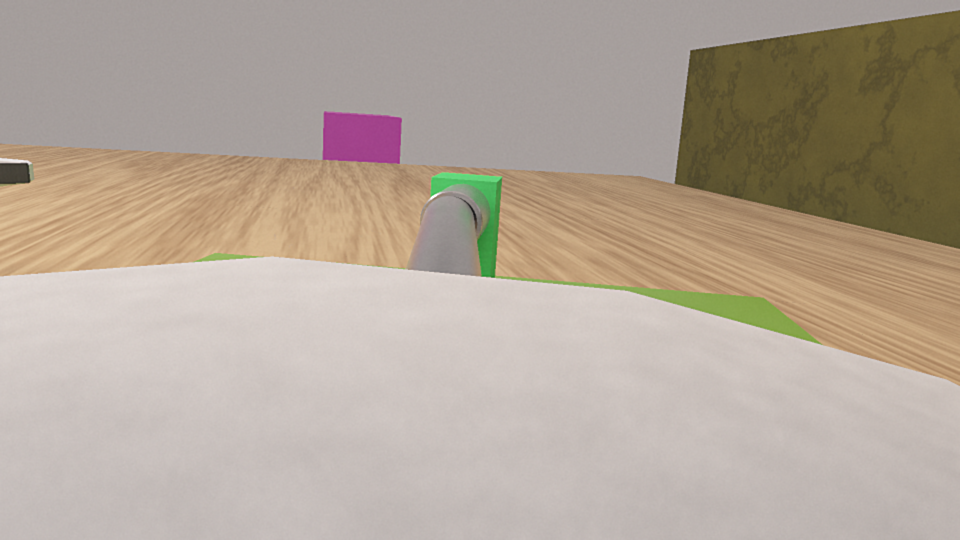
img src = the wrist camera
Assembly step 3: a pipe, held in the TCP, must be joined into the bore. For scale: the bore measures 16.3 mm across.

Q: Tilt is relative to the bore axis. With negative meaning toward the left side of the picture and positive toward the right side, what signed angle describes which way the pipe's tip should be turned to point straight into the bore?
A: +8°
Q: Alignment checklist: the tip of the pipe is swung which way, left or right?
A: left
